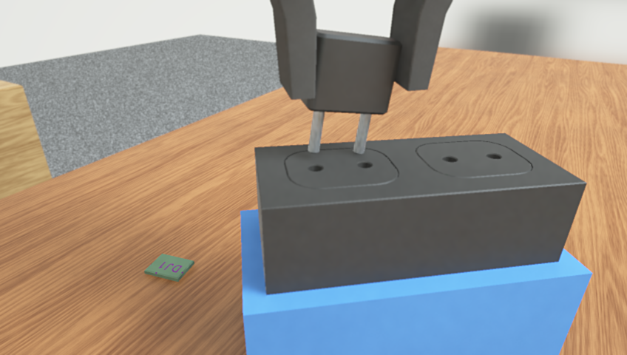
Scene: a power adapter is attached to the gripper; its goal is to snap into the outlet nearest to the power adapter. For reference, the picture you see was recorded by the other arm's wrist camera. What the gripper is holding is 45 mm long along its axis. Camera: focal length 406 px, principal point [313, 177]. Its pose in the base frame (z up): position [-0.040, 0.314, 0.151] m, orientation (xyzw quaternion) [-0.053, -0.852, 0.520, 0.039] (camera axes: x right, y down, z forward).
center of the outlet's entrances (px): [340, 166]
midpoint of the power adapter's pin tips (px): [336, 152]
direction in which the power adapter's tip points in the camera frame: [-0.14, 0.89, 0.44]
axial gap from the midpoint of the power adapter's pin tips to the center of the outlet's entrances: 2 mm
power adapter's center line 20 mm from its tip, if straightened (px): [338, 103]
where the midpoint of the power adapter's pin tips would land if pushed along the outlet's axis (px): [336, 155]
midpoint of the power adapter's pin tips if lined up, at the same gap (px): [340, 162]
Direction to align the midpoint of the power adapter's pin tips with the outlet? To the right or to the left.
right
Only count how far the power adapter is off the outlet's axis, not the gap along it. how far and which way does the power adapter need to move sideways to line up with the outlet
2 mm right
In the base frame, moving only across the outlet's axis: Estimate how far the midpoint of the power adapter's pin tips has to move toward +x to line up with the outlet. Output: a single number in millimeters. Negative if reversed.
0
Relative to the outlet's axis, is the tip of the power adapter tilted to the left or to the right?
left
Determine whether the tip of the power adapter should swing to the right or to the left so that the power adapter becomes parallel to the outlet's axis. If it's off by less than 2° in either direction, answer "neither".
right
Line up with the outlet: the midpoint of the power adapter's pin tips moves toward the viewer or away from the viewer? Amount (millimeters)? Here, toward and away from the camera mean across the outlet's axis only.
toward, 9 mm
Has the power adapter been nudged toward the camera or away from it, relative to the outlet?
Away from it
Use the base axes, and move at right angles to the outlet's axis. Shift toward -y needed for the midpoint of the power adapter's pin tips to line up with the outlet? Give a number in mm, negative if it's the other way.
-10
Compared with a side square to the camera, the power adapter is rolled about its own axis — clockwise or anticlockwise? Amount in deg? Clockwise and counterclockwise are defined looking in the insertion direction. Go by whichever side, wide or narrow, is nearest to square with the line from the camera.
anticlockwise, 22°
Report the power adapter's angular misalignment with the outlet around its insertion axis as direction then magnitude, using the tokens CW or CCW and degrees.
CCW 5
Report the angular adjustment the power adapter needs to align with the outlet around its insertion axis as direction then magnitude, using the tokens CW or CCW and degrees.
CW 5
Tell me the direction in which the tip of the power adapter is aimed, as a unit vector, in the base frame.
[0.13, 0.00, -0.99]
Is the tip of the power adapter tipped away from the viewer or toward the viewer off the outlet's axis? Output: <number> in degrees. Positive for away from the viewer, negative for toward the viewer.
-1
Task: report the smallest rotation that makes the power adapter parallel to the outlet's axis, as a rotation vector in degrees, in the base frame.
[0, 7, 0]
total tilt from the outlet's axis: 7°
